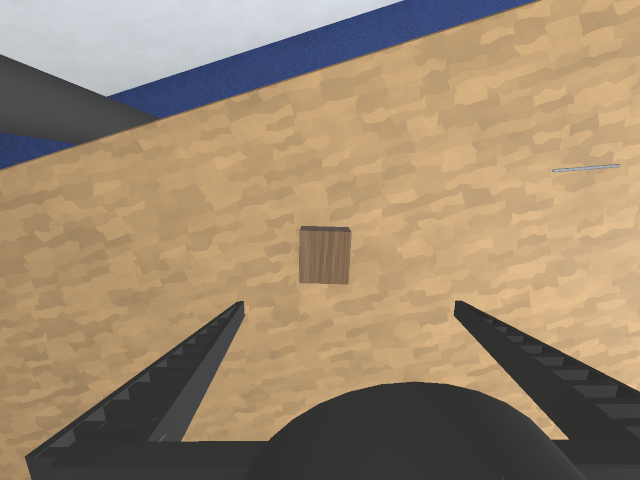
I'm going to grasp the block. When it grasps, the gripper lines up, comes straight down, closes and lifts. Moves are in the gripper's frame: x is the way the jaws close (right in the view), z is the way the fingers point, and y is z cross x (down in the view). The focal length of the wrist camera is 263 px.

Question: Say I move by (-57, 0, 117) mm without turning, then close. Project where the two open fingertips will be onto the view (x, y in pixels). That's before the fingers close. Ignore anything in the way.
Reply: (219, 251) and (333, 251)

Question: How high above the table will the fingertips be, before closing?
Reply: 8 mm

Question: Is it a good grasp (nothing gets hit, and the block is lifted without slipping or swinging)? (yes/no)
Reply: no
